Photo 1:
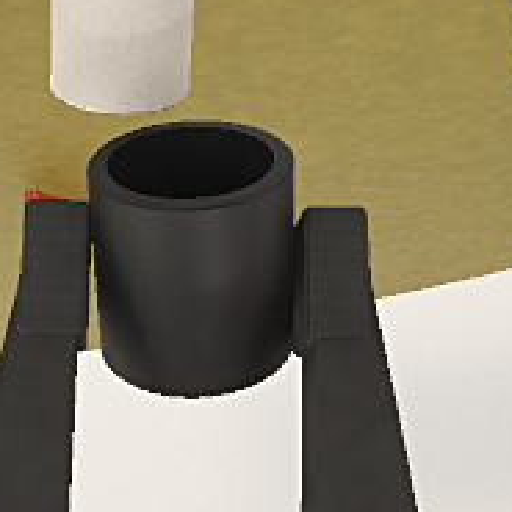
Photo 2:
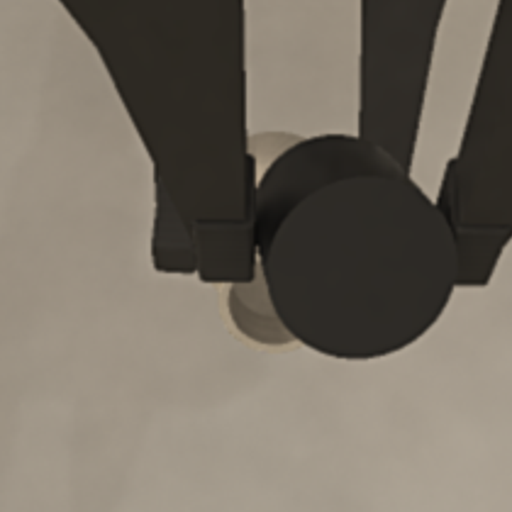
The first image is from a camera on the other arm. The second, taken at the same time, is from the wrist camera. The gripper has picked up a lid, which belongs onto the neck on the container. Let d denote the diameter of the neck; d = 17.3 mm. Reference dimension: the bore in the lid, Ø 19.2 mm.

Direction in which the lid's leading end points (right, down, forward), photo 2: [-0.10, -0.35, 0.93]
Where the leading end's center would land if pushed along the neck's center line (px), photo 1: x=191, y=138
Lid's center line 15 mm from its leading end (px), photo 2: x=350, y=246
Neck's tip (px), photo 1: x=119, y=89
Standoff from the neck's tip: 2.7 mm
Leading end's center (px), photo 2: x=332, y=213
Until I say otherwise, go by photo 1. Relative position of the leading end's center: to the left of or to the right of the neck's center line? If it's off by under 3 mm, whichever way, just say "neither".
Right
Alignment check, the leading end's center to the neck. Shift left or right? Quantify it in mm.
Left, 8.8 mm
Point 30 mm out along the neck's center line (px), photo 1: x=111, y=295
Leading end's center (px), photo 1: x=190, y=160
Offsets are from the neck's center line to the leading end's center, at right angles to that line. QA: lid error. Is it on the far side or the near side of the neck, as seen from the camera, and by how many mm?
Near side, 14.5 mm
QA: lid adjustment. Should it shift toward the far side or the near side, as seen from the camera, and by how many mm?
Far side, 14.5 mm
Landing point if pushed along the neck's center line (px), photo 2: x=331, y=208
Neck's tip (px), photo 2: x=274, y=302
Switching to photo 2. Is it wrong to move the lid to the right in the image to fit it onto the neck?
Yes
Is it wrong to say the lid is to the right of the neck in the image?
No
